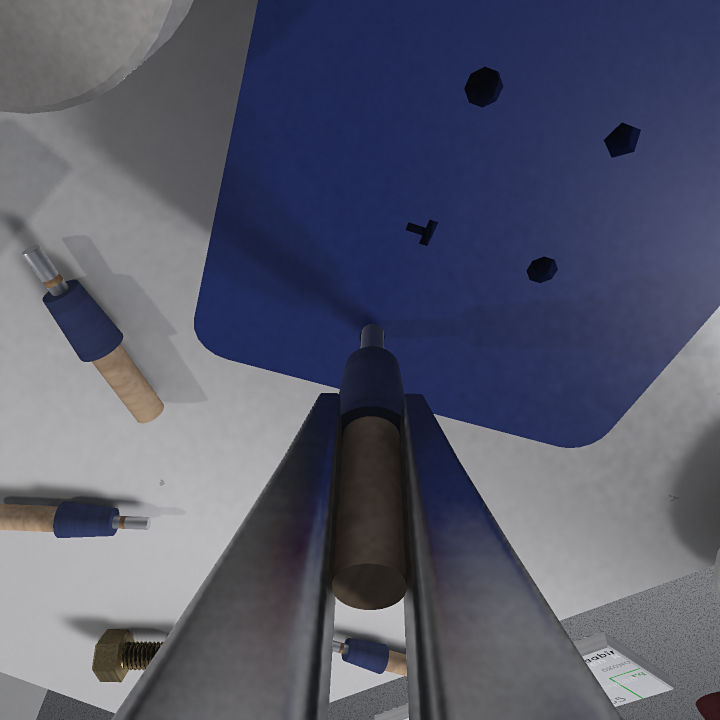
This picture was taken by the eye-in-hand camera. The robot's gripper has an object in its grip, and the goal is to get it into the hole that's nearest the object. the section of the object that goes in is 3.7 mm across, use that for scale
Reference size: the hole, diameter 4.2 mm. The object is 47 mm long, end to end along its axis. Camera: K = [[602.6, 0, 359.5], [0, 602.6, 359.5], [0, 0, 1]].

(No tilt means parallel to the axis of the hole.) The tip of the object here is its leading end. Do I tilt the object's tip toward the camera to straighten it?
Yes.

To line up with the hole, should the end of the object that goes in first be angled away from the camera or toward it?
toward

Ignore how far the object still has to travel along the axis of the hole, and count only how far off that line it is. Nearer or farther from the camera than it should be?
nearer
